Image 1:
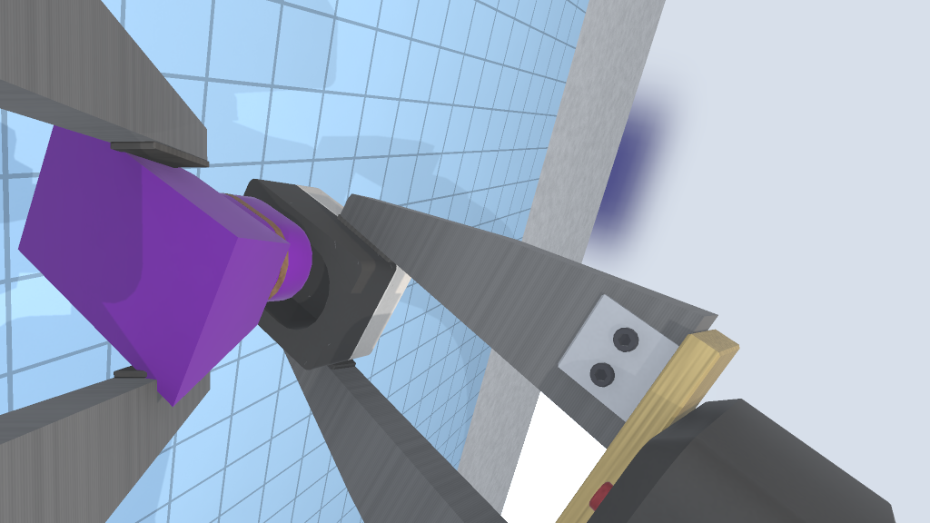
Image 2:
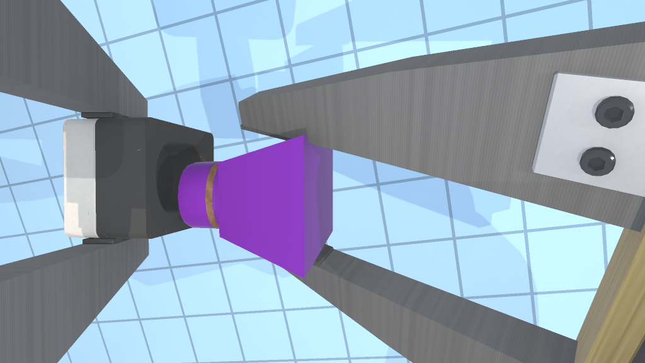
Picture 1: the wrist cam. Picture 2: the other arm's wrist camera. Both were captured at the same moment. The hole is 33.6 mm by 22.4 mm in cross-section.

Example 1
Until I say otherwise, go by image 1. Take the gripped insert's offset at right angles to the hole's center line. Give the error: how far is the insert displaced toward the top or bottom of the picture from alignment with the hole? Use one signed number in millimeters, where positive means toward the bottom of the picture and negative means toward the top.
-6.0 mm
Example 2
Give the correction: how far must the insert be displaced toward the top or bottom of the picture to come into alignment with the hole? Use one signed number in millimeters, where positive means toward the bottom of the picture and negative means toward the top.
+6.0 mm
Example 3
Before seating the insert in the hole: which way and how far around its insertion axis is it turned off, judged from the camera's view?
counterclockwise 3.5°
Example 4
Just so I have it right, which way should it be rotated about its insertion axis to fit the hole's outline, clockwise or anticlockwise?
Clockwise
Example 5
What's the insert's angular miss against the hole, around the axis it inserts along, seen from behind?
3.5 degrees counterclockwise
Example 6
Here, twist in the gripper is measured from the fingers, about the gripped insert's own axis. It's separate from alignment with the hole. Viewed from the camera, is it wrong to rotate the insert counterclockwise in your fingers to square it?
No
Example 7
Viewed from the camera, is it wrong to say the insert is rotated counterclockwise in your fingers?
Yes
